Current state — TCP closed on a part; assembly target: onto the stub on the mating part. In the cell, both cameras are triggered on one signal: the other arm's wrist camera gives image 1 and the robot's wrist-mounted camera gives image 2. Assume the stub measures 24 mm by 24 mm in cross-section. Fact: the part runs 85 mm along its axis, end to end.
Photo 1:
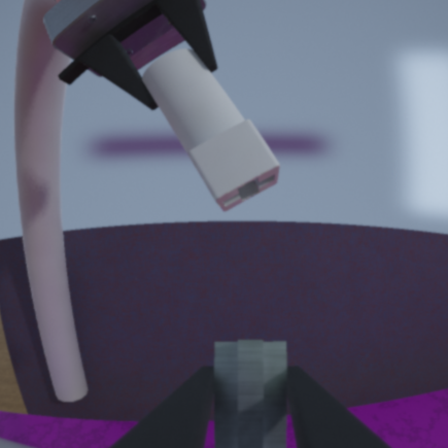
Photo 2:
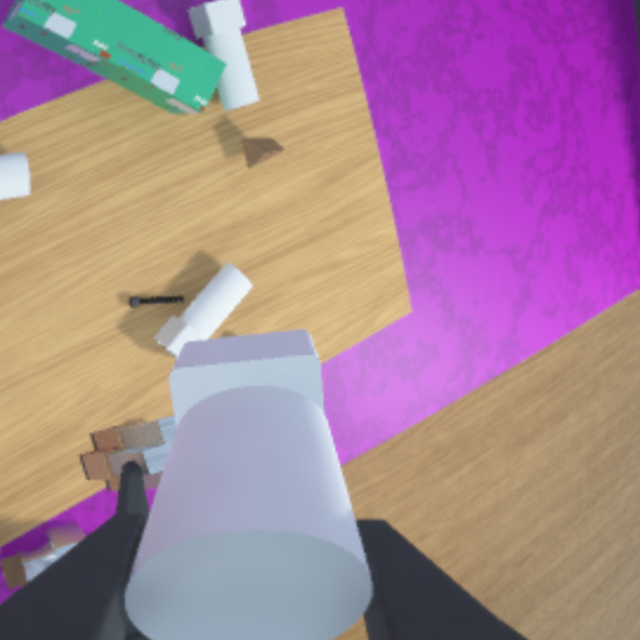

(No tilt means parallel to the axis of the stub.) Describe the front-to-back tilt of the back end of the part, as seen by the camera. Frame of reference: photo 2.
Leaning toward the camera

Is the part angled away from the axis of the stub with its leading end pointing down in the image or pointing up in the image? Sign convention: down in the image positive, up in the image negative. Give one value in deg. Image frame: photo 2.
-19

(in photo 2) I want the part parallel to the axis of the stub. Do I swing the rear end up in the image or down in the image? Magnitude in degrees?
19° up

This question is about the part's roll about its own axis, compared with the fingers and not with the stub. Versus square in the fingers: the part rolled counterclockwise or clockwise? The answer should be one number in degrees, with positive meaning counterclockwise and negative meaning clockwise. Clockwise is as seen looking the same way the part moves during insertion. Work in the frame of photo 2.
+7

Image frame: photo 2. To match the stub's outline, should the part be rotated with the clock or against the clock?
against

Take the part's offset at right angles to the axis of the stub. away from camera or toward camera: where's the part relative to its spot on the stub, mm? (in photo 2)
toward camera, 1.6 mm

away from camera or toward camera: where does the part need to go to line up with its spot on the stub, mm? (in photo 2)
away from camera, 1.6 mm
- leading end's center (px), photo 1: [249, 190]
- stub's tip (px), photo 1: [250, 342]
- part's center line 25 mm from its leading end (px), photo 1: [222, 146]
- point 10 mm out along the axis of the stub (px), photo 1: [250, 314]
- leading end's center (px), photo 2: [252, 396]
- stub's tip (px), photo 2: [179, 452]
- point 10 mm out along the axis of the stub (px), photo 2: [189, 451]
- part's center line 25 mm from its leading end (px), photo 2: [251, 433]
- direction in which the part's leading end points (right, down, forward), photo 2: [0.03, -0.28, 0.96]
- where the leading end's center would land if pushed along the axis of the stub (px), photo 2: [169, 418]
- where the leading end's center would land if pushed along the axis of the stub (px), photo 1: [250, 344]

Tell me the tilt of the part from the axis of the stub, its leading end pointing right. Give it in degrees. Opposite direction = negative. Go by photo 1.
+29

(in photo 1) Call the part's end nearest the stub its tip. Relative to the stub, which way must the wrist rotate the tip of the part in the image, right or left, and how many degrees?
Left, 29 degrees
